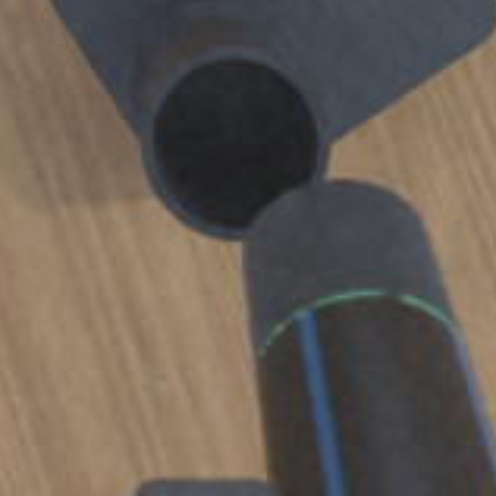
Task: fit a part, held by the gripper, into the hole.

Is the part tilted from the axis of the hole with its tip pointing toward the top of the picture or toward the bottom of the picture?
up

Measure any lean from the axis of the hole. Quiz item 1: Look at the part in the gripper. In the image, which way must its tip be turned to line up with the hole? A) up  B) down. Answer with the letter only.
B

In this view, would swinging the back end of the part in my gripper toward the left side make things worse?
No

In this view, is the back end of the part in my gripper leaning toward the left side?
No

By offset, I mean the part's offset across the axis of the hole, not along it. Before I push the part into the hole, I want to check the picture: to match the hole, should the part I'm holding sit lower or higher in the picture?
higher

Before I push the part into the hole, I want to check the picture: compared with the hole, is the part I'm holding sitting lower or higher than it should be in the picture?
lower
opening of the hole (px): [235, 143]
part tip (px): [335, 253]
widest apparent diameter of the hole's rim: 170 px
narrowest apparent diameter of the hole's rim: 164 px
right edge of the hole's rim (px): [318, 143]

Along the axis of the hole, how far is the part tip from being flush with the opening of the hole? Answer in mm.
Unclear from nearly end-on: about 26 to 40 mm. A side view would settle it.
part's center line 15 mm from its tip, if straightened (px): [367, 321]
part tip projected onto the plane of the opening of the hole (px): [293, 164]
